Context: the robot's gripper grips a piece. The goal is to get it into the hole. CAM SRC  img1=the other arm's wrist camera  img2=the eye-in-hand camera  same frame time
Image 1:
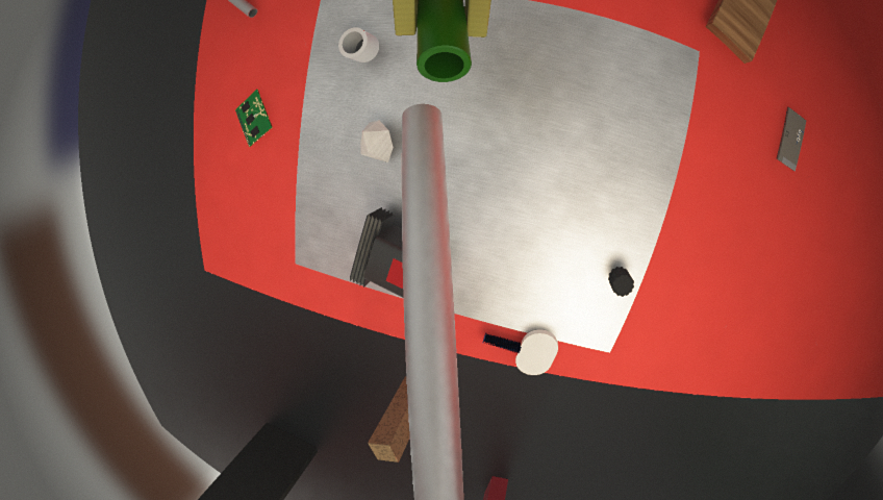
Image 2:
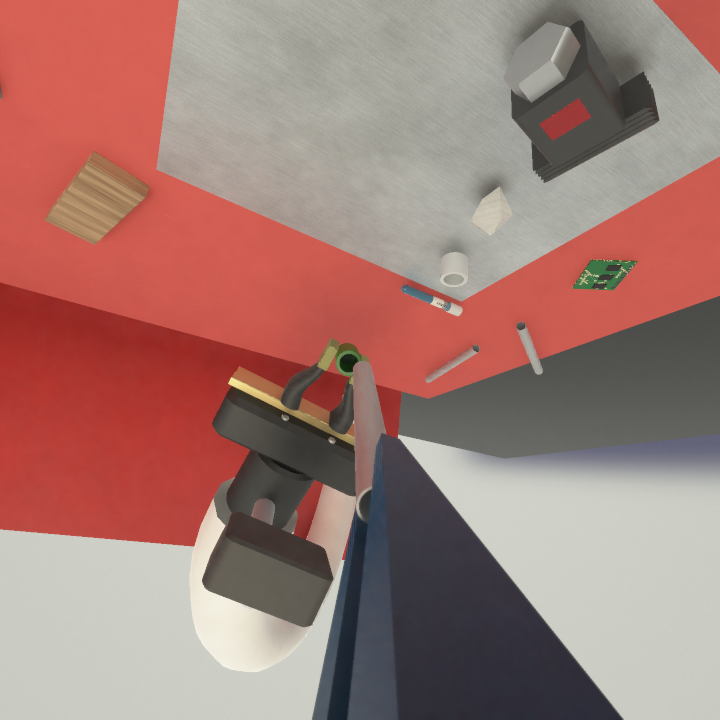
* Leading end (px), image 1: (422, 116)
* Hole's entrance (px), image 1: (444, 65)
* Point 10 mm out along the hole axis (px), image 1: (445, 91)
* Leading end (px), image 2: (362, 370)
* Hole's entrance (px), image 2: (348, 363)
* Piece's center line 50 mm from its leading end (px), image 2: (365, 396)
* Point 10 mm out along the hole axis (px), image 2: (349, 366)
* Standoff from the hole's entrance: 16.9 mm
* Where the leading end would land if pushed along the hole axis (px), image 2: (360, 364)
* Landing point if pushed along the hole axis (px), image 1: (421, 71)
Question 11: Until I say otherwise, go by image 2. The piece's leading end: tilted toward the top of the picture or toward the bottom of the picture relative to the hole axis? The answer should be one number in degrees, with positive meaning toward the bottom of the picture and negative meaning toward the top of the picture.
-2
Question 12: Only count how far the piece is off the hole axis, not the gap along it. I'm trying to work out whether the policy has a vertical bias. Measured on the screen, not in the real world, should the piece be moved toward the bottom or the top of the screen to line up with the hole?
Top
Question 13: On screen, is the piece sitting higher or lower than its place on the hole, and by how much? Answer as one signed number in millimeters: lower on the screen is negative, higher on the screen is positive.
-1.1 mm
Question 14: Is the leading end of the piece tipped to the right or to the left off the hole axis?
Right
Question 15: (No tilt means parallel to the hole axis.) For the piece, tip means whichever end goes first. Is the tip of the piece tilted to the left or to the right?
The tip is tilted to the right.
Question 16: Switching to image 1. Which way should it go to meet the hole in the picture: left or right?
Right
